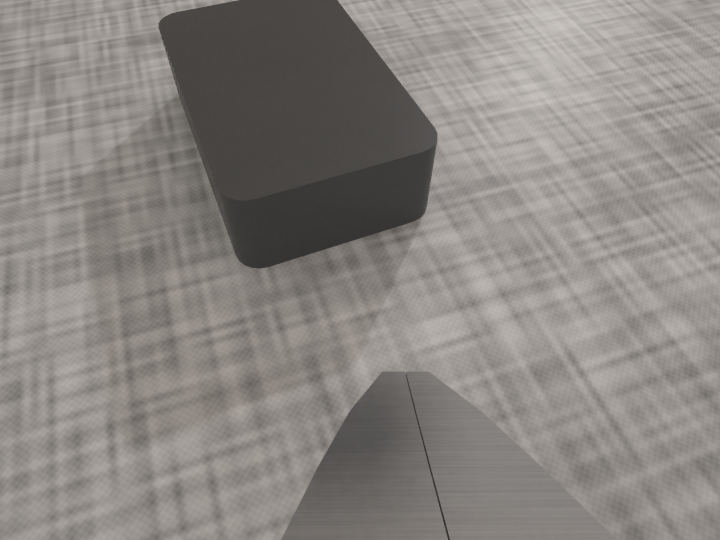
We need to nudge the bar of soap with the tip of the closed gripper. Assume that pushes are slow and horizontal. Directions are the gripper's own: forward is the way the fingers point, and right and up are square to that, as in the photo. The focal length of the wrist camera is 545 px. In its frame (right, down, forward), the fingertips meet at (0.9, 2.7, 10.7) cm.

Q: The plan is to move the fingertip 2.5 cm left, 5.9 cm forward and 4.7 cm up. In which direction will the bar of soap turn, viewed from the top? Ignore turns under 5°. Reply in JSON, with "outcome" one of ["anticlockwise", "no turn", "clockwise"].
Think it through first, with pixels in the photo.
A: The push goes from (403, 409) to (298, 150).
In the photo, it goes mostly up.
The center of mass is at (288, 111). Projected to the push's height, it's at (290, 124).
The push's line passes through the center of mass.
Pushing up, through the center of mass, slides it with almost no turn.
Answer: {"outcome": "no turn"}

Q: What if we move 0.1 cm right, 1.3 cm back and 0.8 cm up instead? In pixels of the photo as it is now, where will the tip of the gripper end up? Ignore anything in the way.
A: (420, 409)
